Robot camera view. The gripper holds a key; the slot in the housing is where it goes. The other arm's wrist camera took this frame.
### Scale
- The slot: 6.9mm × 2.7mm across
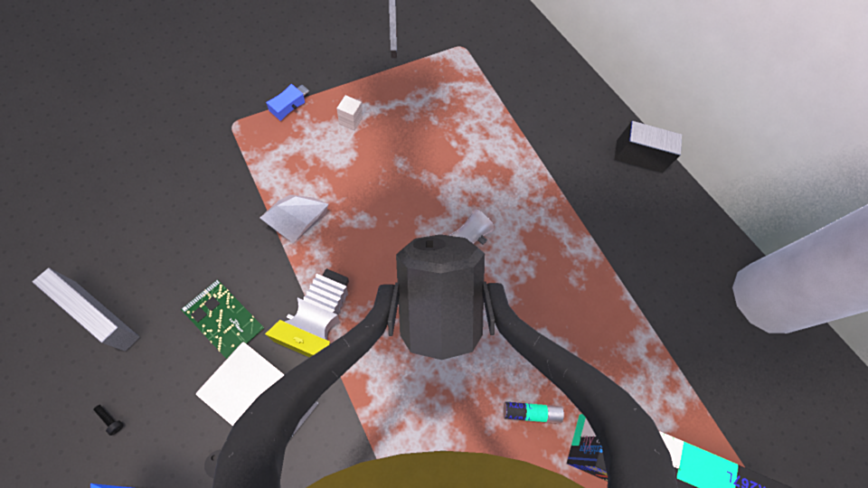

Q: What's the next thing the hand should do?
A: Tilt the key's back end 3° away from the camera, pivoting on its leading end. Roll it 4° clockwise, as seen from its back end. Move the key 10.8 mm right and 27.8 mm towards the camera. Then slide it straight in.
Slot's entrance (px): (429, 243)
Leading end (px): (394, 58)
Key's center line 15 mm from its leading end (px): (392, 13)
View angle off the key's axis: 85°
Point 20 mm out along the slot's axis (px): (428, 192)
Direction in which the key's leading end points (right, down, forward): [0.00, 0.90, 0.43]
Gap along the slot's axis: 64.2 mm
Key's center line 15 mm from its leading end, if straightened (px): (392, 14)
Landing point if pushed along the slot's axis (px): (401, 219)
